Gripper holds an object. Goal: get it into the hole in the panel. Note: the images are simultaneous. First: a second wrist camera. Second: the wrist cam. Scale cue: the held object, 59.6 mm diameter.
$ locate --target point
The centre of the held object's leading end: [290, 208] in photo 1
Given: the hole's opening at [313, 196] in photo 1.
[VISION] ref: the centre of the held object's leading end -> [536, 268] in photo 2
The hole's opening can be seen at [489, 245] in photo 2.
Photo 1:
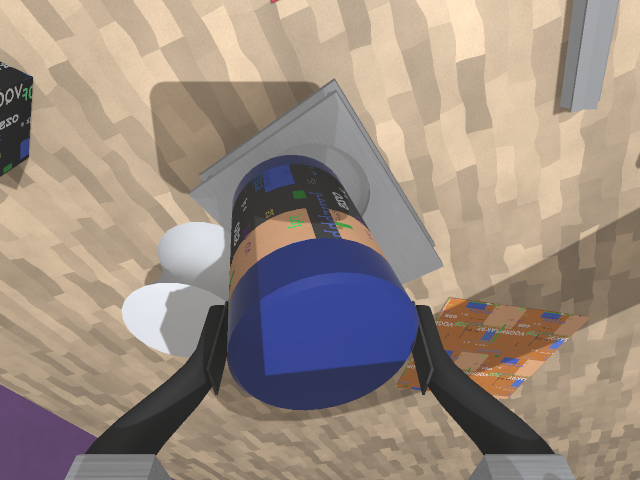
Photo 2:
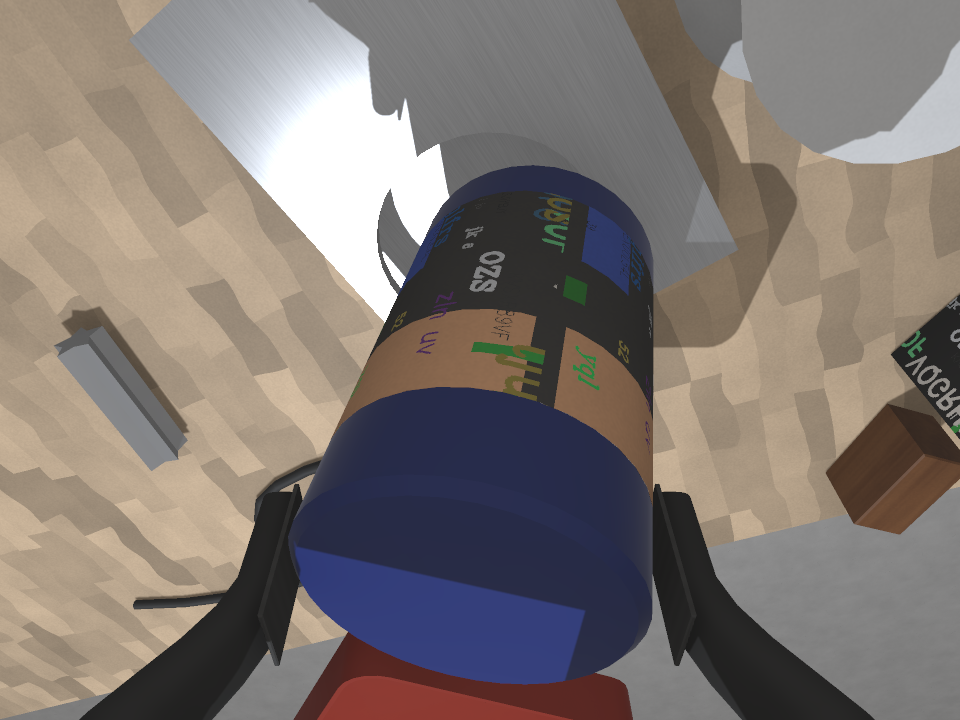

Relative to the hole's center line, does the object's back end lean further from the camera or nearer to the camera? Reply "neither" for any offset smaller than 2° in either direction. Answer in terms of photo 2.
Further

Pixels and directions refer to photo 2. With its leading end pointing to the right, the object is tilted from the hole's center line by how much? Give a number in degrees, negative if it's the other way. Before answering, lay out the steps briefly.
Leading end at [536, 268]
50 mm back along its center line: [506, 401]
If it were straight, that would be at [553, 388]
The difference has a component of 47.8 px to the left
At about 4.84 px/mm, that's 47.8 / 4.84 = 9.9 mm
Its back end leans asin(9.9 / 50) = 11° that way, so its leading end points to the right
Answer: 11

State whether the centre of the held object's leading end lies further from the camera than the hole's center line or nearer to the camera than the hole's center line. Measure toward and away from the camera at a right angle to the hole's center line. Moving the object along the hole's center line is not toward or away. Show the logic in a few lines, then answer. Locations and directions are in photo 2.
Photo 2: leading end at [536, 268], hole at [489, 245]
Photo 1: leading end at [290, 208], hole at [313, 196]
Let g be the gap along the axis, d the offset away from photo 2's camera, and s the offset to the right in photo 2
s ≈ 12.1 mm
In photo 2 it looks 6.4 mm out along the axis: 0.46 g + 0.89 d - 0.06 s = 6.4
In photo 1 it looks 6.4 mm out along the axis: 0.52 g - 0.85 d + 0.12 s = 6.4
Solving: g = 12.3 mm, d = 1.7 mm
Answer: Further

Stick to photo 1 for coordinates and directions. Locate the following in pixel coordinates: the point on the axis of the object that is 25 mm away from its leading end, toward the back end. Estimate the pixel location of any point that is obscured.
[296, 232]

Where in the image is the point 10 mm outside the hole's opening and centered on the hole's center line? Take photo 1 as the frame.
[313, 206]

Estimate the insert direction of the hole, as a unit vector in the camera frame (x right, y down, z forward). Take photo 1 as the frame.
[0.00, -0.62, 0.79]

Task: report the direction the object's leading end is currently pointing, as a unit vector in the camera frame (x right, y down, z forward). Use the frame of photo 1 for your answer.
[-0.19, -0.53, 0.82]

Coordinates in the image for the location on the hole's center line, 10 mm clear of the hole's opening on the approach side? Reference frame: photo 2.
[490, 262]

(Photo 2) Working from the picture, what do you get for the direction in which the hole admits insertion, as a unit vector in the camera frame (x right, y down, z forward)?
[0.00, -0.61, 0.80]

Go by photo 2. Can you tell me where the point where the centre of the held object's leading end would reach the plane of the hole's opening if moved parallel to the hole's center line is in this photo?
[533, 246]

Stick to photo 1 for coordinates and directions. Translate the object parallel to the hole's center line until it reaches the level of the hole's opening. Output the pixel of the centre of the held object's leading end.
[291, 196]

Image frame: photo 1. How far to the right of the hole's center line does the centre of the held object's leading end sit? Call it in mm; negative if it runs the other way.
-12.2

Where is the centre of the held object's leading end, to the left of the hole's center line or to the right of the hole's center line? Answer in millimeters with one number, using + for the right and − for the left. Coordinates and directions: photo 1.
-12.2
